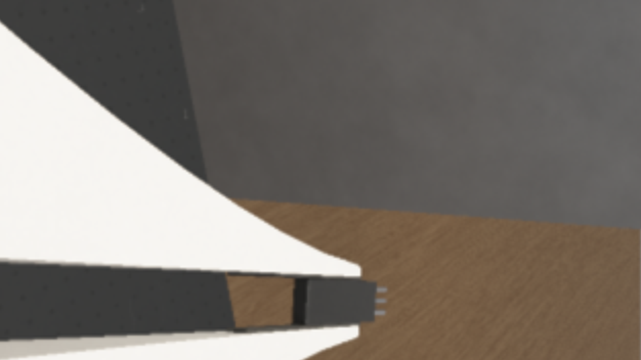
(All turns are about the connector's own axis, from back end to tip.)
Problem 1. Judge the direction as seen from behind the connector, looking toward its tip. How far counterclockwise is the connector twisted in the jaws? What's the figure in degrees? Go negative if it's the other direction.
-2
